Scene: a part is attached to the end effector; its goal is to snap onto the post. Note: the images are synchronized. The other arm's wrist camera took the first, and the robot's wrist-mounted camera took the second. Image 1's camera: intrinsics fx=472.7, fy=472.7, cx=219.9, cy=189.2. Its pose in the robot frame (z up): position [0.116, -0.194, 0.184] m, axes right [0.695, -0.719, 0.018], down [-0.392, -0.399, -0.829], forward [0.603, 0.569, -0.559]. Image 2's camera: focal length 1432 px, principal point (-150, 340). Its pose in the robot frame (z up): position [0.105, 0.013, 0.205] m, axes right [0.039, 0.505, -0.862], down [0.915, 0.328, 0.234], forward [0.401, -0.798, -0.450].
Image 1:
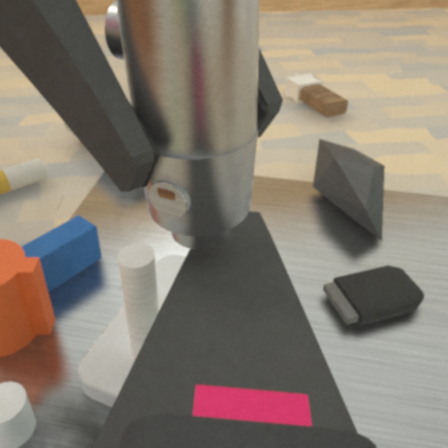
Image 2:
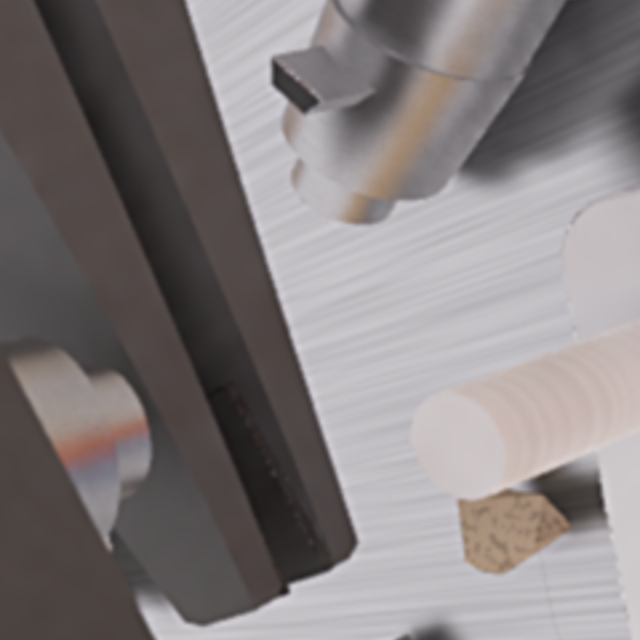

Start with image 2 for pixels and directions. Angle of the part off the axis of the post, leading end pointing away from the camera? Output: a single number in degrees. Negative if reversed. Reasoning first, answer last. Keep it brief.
If it were straight, the part would be seen about 55° from end-on
It's seen about 53° from end-on
Its back end leans 55 - 53 = 2° nearer to the camera, so its leading end points further from the camera
Answer: 2
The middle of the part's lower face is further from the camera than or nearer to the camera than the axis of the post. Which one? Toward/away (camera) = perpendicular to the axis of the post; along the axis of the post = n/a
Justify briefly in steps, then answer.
Image 2: leading end at (104, 430), post at (457, 446)
Image 1: leading end at (201, 229), post at (136, 255)
Let g be the gap along the axis, d the offset away from image 2's camera, and s the offset downward in image 2
s ≈ -16.7 mm
In image 2 it looks 37.9 mm out along the axis: 0.68 g + 0.73 d + 0.05 s = 37.9
In image 1 it looks 4.9 mm out along the axis: 0.75 g - 0.22 d + 0.62 s = 4.9
Solving: g = 28.2 mm, d = 26.8 mm
Answer: further
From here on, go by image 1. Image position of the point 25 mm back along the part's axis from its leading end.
(197, 157)
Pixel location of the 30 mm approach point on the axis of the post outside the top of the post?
(128, 186)
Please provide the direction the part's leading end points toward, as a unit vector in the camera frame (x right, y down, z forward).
[0.02, 0.81, 0.58]
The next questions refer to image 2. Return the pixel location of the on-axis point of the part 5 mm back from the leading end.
(74, 438)
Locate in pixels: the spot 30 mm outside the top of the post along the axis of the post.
(275, 518)
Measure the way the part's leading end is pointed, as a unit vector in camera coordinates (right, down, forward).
[0.86, -0.19, 0.48]
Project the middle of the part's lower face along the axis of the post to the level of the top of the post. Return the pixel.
(263, 376)
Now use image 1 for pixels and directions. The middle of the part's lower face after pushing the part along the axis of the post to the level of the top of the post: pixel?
(201, 296)
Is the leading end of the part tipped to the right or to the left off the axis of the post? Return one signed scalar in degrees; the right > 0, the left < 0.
3
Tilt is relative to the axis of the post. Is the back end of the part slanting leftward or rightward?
It slants leftward.
